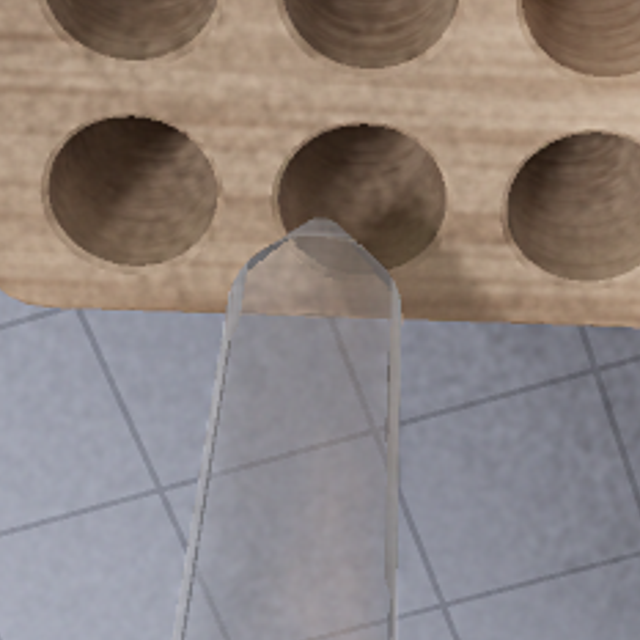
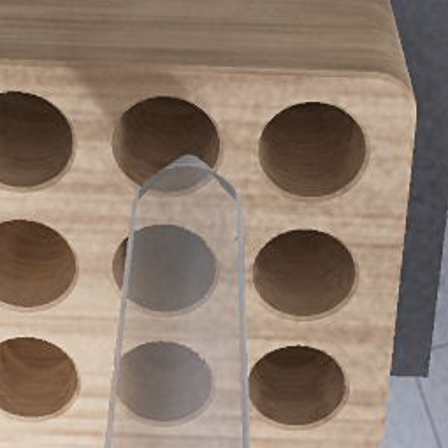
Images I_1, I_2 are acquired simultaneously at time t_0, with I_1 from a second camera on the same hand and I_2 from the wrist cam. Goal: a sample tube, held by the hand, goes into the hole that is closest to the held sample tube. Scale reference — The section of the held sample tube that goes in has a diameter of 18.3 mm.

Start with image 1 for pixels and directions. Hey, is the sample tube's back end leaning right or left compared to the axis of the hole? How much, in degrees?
left, 1 degree
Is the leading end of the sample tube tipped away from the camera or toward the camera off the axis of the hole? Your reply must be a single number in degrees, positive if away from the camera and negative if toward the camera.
0
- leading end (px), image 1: [321, 235]
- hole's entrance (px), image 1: [362, 203]
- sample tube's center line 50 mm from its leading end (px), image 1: [297, 505]
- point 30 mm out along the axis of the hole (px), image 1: [360, 341]
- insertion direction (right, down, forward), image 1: [0.00, -0.42, 0.91]
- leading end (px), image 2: [189, 166]
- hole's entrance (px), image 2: [165, 147]
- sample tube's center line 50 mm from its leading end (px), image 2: [181, 338]
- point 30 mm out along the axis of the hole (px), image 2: [154, 235]
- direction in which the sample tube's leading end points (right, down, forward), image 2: [-0.02, -0.42, 0.91]
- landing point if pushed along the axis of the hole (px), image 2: [190, 146]
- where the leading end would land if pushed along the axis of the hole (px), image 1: [322, 204]
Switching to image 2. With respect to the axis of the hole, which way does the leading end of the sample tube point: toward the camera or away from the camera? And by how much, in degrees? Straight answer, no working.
0 degrees
